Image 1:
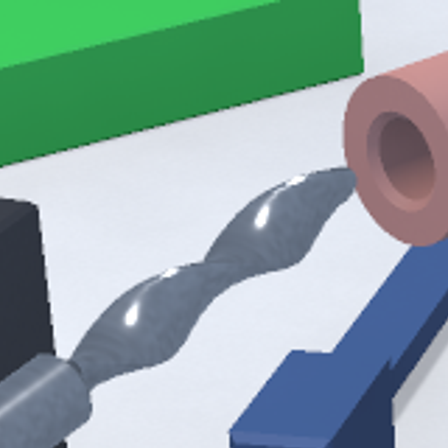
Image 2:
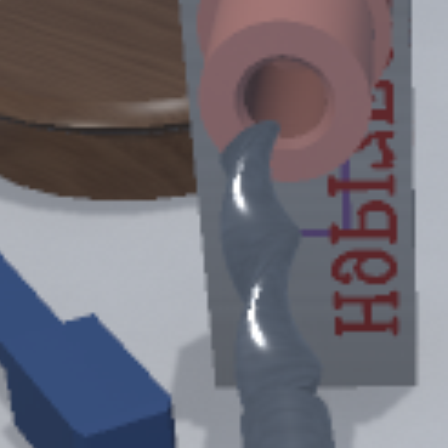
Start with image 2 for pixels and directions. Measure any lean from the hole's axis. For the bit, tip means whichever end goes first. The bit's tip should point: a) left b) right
b
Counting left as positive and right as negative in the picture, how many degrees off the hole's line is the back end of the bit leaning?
-9°
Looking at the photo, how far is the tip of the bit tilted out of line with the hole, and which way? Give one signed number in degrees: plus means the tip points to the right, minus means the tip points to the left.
-9°
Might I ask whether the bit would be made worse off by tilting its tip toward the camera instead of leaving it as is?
Yes
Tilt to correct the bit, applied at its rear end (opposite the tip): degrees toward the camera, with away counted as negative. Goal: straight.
8°
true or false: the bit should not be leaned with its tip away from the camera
false
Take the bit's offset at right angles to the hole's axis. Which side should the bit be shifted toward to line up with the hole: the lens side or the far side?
the lens side
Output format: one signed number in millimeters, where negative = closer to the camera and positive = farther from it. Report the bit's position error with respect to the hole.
2.5
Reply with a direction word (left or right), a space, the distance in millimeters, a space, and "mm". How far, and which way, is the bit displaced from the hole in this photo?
left 3.0 mm
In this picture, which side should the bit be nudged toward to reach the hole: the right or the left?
It should be nudged toward the right.
